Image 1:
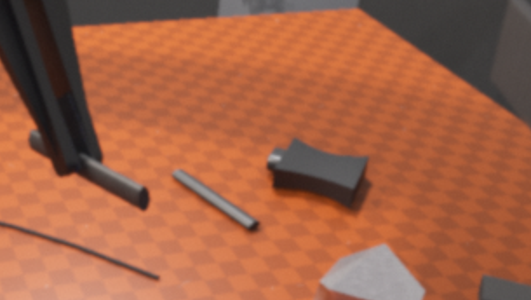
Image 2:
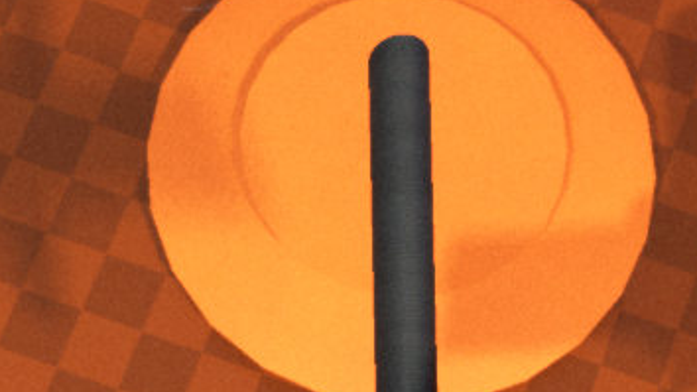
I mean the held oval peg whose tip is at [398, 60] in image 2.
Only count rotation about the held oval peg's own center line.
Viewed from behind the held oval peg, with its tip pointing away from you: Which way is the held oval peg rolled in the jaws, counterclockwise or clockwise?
clockwise
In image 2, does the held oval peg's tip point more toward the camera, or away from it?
away
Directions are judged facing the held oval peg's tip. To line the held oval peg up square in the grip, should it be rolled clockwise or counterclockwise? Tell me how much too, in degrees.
clockwise, 8.0°
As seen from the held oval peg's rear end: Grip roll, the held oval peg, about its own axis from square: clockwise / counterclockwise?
clockwise
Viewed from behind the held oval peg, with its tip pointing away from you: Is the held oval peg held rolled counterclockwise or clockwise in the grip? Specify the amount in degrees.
clockwise, 8.0°
